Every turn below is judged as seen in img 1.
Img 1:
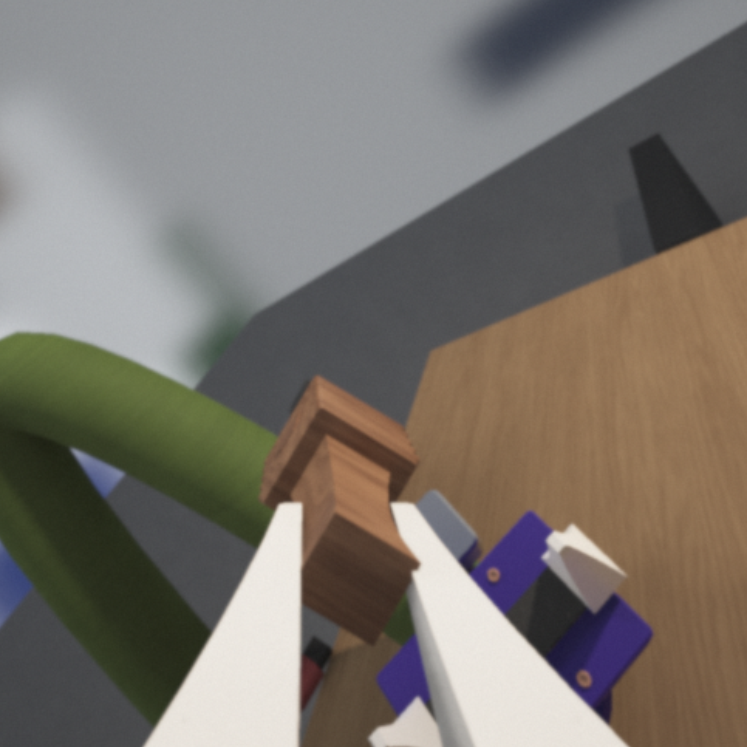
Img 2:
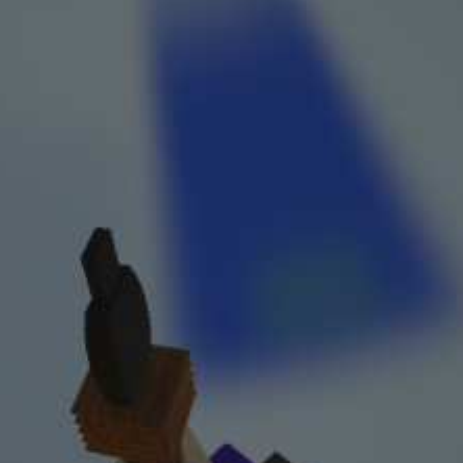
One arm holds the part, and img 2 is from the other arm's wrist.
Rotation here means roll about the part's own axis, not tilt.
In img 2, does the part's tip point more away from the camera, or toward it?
toward
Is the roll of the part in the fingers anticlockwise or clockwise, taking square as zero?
clockwise
